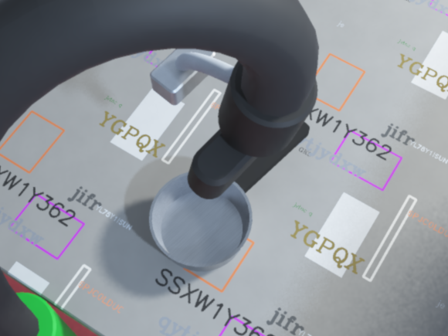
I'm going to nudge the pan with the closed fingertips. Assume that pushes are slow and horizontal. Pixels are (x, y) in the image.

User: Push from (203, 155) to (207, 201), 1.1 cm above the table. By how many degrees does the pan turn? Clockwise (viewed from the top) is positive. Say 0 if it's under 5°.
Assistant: 0
